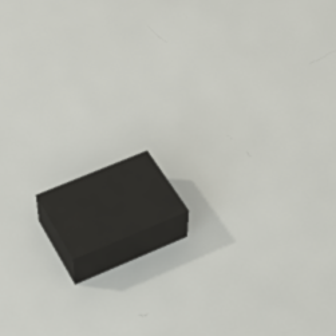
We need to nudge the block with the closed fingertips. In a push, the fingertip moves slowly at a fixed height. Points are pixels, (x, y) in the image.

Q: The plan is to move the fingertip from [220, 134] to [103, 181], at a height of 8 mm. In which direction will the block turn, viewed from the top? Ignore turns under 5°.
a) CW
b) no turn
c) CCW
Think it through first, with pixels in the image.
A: In the image, it goes mostly left.
The center of mass is at [112, 215].
The push's line passes above the center of mass.
Pushing left, above the center of mass, turns it counterclockwise.
Answer: c
